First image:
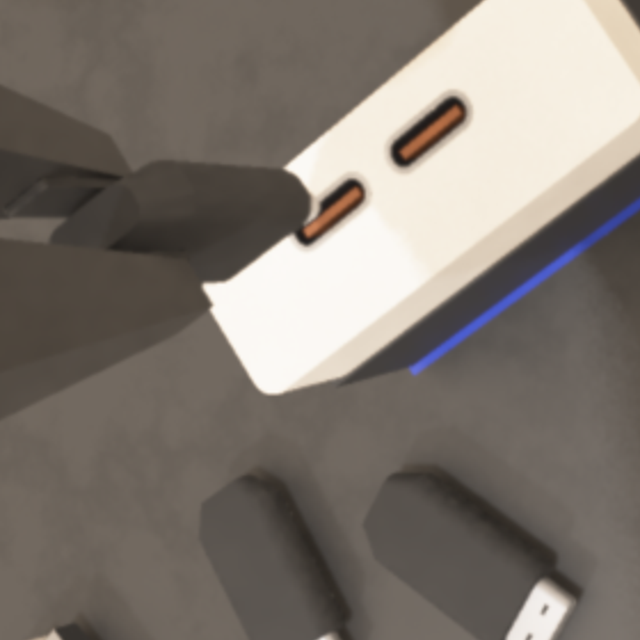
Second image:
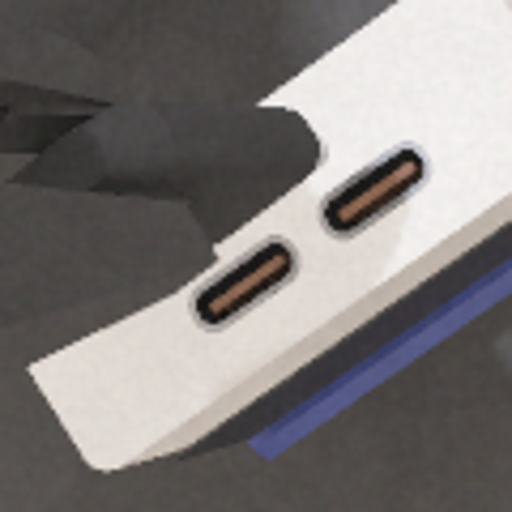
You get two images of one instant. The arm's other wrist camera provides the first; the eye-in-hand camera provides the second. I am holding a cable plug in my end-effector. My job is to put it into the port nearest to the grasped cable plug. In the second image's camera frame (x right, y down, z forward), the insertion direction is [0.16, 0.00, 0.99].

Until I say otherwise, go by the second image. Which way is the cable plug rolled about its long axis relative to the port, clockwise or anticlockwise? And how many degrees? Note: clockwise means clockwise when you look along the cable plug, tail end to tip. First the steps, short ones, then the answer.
Across its tip, its midline runs from [269, 161] to [288, 192]
Matched to the port, that would run from [268, 161] to [288, 192]
So it's rolled about 0°
Answer: 0°

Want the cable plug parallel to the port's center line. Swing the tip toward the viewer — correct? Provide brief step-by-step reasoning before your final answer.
If it were straight, the cable plug would be seen about 22° from end-on
It's seen about 28° from end-on
Its tail end leans 28 - 22 = 6° away from the viewer, so its tip points toward the viewer
Answer: No

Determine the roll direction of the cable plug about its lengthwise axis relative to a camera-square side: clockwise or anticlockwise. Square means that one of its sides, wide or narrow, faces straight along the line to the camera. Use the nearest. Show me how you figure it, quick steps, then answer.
Across its tip, its midline runs from [269, 161] to [288, 192]
Square to the camera, that would run from [278, 157] to [279, 196]
So it's rolled about 33° anticlockwise
Answer: Anticlockwise

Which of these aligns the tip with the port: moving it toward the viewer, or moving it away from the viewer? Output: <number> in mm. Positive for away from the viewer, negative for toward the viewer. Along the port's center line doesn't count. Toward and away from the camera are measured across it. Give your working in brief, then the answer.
The second image: tip at [278, 176], port at [374, 191]
The first image: tip at [277, 226], port at [329, 212]
Let g be the gap along the axis, d the offset away from the second image's camera, and s the offset downward in the second image
s ≈ -1.2 mm
In the second image it looks 11.2 mm out along the axis: 0.33 g + 0.94 d + 0.01 s = 11.2
In the first image it looks 7.4 mm out along the axis: 0.52 g - 0.85 d - 0.07 s = 7.4
Solving: g = 21.3 mm, d = 4.4 mm
Answer: -4.4
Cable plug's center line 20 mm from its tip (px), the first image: [204, 227]
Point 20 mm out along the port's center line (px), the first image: [256, 216]
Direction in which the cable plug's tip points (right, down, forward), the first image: [0.26, -0.03, 0.97]
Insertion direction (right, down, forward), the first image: [0.35, -0.06, 0.93]
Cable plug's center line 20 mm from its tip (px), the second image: [188, 179]
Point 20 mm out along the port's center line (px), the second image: [317, 188]
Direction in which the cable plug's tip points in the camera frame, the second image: [0.26, -0.03, 0.97]
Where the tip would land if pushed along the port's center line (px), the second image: [342, 180]
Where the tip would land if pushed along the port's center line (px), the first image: [353, 221]

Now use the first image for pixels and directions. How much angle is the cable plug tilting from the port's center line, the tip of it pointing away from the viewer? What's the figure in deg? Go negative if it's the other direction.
6

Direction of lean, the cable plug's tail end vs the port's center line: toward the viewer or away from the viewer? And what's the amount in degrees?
6° toward
